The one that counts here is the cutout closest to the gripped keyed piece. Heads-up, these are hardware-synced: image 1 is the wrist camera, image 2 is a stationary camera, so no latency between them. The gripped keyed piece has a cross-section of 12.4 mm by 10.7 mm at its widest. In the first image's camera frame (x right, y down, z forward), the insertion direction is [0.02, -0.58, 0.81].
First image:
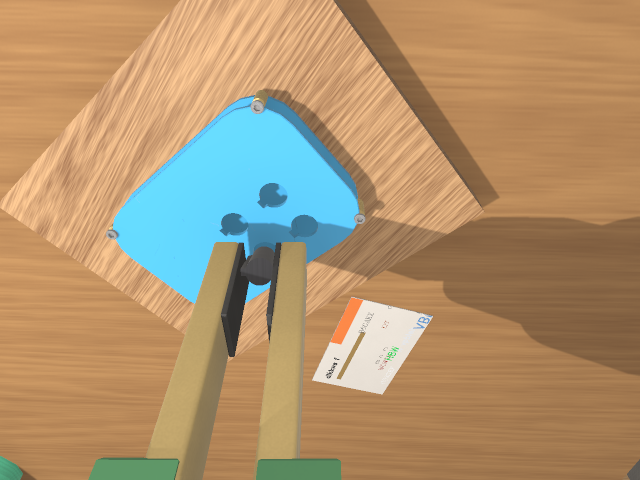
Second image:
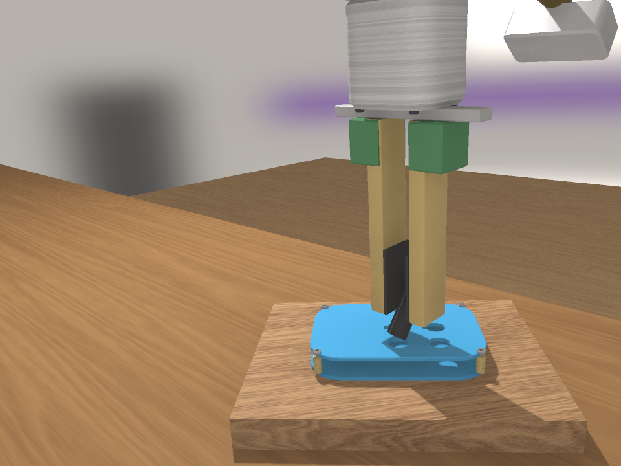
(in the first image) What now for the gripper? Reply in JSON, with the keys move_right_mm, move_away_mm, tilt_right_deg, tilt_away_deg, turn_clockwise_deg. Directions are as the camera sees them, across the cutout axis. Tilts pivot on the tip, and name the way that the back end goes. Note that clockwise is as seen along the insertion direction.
{"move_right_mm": 0.5, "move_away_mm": -0.2, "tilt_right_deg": 1, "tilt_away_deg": 31, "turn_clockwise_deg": -40}
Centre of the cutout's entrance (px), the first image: (266, 252)
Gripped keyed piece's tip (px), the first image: (264, 257)
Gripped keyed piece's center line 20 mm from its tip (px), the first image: (261, 264)
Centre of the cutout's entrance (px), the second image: (398, 342)
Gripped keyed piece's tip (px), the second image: (397, 336)
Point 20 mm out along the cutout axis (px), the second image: (398, 311)
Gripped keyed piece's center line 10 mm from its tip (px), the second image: (403, 320)
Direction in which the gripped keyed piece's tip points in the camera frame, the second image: [-0.38, 0.93, -0.03]
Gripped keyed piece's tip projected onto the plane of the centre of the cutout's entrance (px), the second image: (397, 342)
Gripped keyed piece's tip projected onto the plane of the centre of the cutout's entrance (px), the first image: (265, 252)
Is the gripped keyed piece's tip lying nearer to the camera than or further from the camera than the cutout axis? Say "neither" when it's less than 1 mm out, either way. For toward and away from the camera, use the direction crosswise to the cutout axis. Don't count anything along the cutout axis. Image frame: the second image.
neither
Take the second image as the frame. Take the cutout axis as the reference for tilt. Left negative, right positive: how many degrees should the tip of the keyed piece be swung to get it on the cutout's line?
22°
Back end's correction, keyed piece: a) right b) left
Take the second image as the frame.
b
